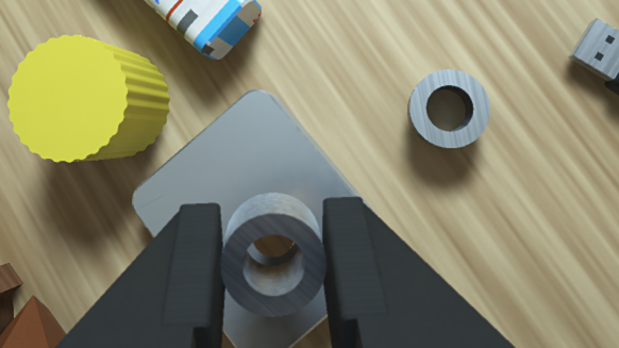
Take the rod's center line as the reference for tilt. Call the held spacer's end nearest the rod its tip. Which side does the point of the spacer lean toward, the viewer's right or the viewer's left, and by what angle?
The viewer's left, 10°

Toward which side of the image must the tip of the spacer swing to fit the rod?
Right

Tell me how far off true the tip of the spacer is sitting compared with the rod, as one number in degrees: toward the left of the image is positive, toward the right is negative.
10°

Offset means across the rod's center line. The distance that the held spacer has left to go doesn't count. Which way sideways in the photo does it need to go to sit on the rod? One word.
left

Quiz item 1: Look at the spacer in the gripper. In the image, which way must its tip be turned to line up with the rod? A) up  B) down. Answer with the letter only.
B

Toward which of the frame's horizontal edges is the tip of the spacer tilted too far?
Toward the top edge

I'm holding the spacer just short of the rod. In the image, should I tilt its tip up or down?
Down
